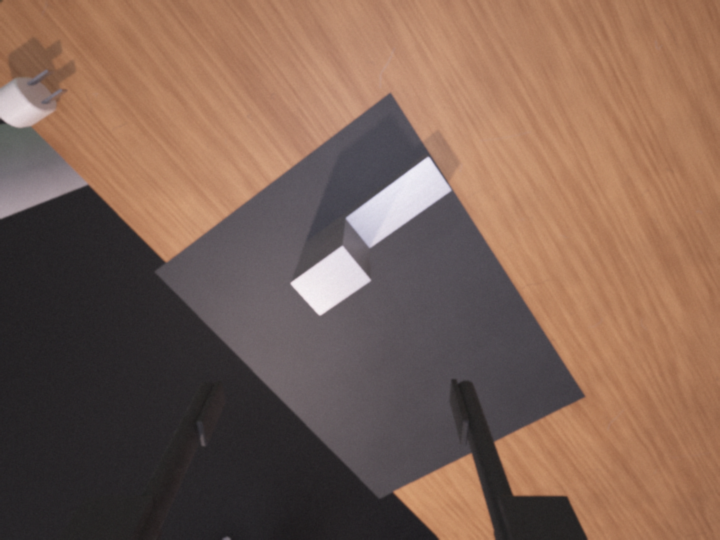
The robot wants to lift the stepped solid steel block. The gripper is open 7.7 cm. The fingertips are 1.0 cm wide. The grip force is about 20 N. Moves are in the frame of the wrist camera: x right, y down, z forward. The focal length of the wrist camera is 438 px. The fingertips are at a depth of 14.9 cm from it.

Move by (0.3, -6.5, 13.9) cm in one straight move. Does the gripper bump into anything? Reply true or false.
false
